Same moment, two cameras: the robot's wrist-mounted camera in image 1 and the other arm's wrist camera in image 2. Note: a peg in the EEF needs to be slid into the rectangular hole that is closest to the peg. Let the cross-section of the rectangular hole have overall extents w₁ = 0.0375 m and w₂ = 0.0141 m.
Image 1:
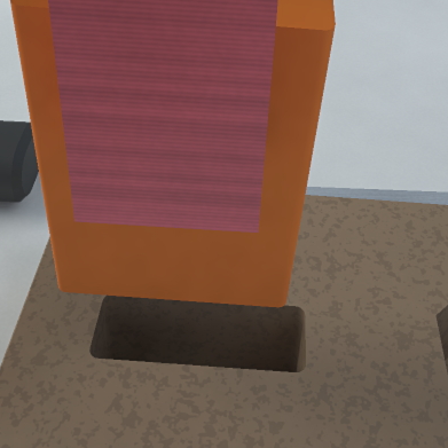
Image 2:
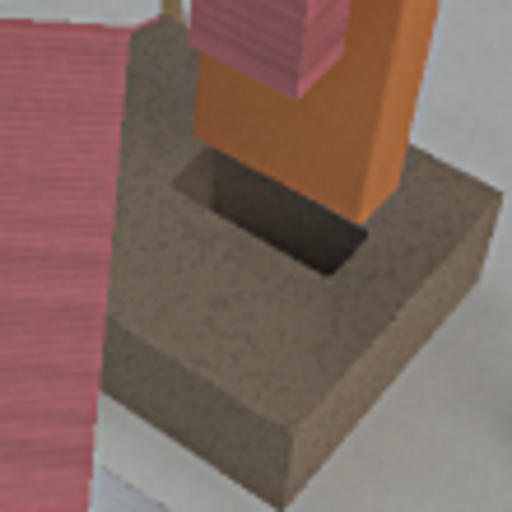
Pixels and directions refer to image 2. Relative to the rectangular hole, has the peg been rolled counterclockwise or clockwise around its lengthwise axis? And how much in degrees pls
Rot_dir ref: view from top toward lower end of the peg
counterclockwise, 0.9°

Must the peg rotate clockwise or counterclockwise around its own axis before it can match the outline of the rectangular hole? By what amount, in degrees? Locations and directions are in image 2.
clockwise, 0.9°

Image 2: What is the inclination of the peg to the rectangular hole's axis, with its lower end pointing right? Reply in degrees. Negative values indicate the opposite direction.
-1.5

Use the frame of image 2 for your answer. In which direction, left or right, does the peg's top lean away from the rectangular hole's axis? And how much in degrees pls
right, 1.5°

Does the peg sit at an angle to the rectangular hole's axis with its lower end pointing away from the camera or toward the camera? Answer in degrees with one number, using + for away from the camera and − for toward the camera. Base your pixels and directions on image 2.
-4.8

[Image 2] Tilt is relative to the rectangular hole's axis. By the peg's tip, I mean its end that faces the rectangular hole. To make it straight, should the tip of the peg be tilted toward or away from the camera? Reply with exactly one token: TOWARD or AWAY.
AWAY

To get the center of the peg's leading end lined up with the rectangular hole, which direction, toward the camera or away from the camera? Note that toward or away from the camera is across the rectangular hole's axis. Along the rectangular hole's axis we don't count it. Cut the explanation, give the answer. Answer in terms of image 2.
away

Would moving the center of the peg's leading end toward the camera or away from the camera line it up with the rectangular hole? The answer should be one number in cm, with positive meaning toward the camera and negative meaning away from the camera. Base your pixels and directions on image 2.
-0.21

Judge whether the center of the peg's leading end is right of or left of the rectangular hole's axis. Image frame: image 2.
right

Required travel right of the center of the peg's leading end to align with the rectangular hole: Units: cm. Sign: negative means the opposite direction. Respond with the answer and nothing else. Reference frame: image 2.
-0.37

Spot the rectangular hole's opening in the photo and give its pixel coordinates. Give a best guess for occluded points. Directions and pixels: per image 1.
(201, 331)

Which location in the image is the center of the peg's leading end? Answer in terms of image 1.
(176, 266)

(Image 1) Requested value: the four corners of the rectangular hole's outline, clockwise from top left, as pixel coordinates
(104, 292), (304, 306), (306, 373), (87, 357)

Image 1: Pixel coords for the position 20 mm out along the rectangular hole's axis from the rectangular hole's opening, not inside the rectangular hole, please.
(202, 253)

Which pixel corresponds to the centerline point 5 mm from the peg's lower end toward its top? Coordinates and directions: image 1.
(176, 247)

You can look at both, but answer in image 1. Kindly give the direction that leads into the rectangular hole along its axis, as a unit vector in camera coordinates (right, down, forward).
[-0.06, 0.81, 0.58]

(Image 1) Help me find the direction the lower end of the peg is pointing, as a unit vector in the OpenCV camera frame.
[-0.07, 0.76, 0.64]

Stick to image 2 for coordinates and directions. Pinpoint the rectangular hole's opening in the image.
(267, 208)

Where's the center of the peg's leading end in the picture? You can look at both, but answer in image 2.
(293, 159)

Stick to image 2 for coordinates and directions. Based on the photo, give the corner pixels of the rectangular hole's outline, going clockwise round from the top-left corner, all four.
(166, 185), (210, 143), (372, 233), (329, 280)

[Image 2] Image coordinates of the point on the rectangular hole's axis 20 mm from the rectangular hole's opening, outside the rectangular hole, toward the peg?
(275, 135)

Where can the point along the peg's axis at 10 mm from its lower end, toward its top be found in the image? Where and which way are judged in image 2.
(300, 116)

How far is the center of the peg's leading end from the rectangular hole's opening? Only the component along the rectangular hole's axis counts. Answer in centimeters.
1.66 cm

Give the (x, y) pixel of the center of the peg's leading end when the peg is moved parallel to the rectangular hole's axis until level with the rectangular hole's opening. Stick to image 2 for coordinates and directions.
(286, 219)

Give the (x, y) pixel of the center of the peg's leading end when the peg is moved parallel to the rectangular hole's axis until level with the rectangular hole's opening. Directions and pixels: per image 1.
(177, 329)
